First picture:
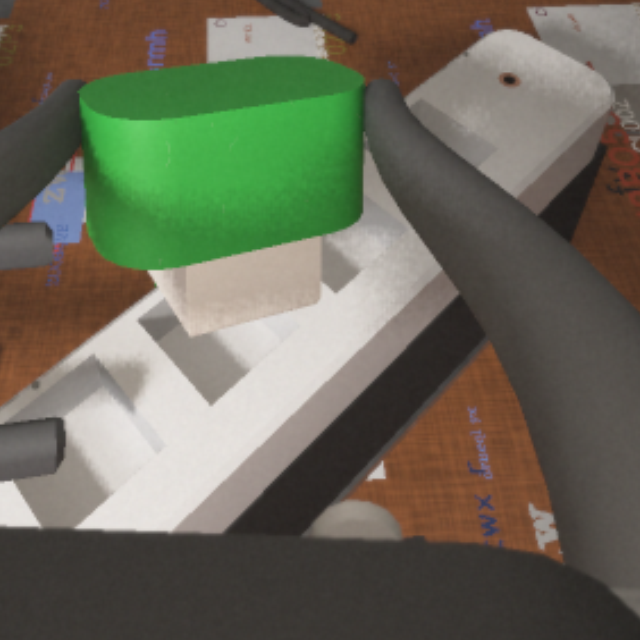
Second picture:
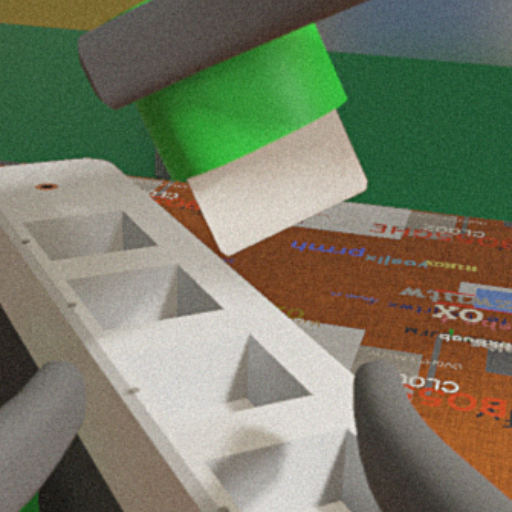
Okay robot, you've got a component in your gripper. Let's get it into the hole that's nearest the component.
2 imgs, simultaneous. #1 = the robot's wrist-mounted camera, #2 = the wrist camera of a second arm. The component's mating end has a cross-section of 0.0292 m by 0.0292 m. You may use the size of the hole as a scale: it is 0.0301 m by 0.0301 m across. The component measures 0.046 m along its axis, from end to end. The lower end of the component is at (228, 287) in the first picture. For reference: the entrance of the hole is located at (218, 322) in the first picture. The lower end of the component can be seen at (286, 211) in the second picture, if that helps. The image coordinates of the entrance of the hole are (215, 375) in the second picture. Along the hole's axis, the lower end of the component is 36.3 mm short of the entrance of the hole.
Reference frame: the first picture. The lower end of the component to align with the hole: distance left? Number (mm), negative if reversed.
3
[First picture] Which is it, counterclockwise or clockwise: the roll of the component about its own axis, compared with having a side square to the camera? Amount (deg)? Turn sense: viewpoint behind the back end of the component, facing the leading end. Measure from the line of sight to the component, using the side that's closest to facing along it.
counterclockwise, 22 degrees
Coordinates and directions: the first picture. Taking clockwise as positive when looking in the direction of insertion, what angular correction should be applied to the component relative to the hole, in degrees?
-18°
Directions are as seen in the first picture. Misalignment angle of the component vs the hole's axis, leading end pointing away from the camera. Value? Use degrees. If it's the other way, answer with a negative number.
-28
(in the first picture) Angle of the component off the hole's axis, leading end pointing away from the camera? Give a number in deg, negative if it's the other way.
-28
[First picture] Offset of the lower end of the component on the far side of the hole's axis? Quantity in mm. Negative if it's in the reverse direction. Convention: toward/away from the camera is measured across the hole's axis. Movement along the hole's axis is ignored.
-13
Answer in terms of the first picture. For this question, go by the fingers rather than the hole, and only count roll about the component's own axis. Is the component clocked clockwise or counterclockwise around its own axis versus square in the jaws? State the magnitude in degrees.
counterclockwise, 27 degrees
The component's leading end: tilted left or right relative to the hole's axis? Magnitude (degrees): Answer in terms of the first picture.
left, 3 degrees
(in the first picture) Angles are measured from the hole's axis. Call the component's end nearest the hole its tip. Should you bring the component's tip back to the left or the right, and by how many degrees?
The right, 3°
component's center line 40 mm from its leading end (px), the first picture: (224, 111)
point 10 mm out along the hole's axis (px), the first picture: (216, 301)
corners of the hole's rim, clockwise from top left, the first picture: (136, 319), (223, 251), (300, 326), (210, 406)
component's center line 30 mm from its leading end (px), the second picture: (220, 69)
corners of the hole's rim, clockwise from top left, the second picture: (123, 356), (249, 332), (313, 395), (176, 425)
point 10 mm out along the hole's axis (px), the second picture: (216, 332)
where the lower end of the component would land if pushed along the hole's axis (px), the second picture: (277, 375)
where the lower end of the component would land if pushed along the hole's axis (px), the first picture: (234, 368)
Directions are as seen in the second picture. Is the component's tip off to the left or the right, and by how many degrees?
The right, 27°
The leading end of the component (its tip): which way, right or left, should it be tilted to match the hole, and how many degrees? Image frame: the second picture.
Left, 27°
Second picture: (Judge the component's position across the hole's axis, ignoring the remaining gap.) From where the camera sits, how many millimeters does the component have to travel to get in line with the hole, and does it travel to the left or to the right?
13 mm, to the left
